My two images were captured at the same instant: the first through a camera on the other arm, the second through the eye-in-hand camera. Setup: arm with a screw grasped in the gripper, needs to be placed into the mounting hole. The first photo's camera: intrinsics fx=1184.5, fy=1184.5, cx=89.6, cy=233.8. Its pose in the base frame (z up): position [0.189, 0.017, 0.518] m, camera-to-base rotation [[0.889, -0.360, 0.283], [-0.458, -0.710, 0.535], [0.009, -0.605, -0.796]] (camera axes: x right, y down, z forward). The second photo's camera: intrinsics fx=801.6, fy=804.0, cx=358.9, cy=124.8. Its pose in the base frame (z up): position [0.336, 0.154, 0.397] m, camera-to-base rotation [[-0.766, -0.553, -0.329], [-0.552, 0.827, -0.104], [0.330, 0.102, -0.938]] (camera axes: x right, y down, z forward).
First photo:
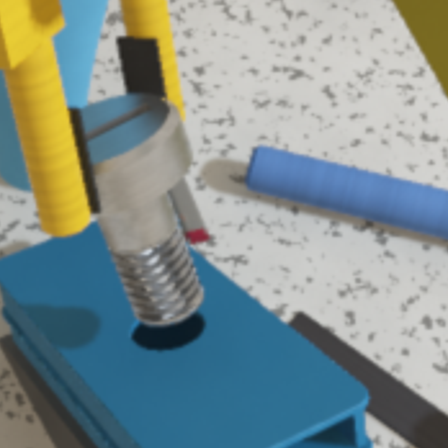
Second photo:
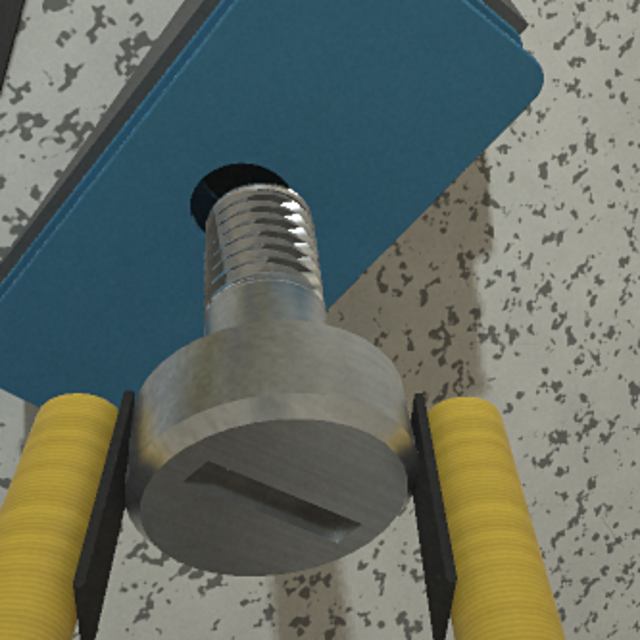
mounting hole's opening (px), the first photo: (167, 327)
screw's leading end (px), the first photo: (169, 304)
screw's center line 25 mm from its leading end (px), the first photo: (141, 228)
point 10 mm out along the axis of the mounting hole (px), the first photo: (161, 298)
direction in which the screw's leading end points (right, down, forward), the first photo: [0.33, 0.81, 0.49]
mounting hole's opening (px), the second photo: (243, 209)
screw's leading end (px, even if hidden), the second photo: (260, 222)
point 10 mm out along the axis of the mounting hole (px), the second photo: (239, 238)
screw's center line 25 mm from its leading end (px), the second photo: (266, 325)
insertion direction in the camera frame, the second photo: [-0.06, -0.44, 0.89]
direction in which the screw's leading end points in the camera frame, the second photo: [-0.14, -0.55, 0.82]
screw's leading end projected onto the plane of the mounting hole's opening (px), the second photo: (262, 191)
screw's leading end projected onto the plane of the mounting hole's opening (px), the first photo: (175, 337)
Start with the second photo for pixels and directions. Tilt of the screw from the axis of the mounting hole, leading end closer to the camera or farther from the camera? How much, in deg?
6° closer
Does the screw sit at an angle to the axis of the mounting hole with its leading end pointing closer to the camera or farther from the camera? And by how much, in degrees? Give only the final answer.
6° closer
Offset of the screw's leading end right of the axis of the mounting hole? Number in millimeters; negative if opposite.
+3
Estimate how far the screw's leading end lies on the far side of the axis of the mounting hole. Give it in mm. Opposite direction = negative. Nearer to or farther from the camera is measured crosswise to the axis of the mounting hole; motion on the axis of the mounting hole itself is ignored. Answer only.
-5
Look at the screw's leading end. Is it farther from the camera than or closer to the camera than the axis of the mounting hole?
closer
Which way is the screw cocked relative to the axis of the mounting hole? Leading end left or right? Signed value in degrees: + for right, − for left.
-5
